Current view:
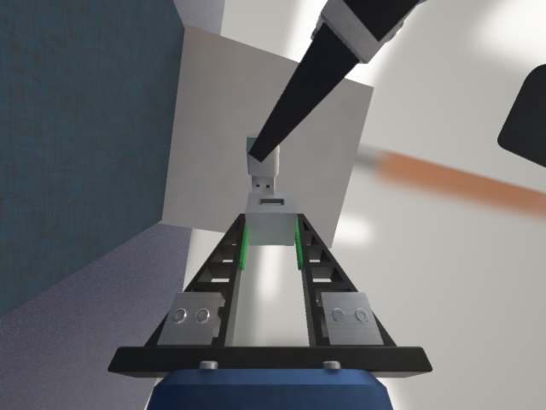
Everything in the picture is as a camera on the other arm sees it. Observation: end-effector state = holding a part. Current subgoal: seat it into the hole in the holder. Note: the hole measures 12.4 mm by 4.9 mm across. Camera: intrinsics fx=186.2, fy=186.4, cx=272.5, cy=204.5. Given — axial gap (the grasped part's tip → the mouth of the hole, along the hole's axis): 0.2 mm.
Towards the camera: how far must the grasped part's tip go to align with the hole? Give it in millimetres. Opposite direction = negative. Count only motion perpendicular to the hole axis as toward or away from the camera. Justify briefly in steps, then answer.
Leading end at [263, 192], hole at [271, 201]
Gap along the axis ≈ 0.2 mm
Pushed straight in, it lands at [263, 192]
Its miss has a component of 9.0 px farther from the camera
Scale that way ≈ 1.05 px/mm
Offset = 9.0 / 1.05 = 8.6 mm
=> 8.6
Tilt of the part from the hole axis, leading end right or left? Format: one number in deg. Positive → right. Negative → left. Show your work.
Leading end at [263, 192]
10 mm back along its center line: [263, 176]
If it were straight, that would be at [263, 176]
The difference has a component of 0.2 px right
At about 1.89 px/mm, that's 0.2 / 1.89 = 0.1 mm
Its back end leans asin(0.1 / 10) = 1° that way, so its leading end points left
=> -1
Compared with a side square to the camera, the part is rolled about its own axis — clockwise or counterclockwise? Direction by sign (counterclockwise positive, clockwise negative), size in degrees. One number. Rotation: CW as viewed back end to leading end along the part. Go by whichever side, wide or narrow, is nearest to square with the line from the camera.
-9
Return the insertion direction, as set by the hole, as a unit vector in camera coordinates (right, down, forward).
[0.00, 0.80, 0.60]
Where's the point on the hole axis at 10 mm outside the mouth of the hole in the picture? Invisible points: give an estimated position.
[271, 185]
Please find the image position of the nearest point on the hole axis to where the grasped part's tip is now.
[271, 201]
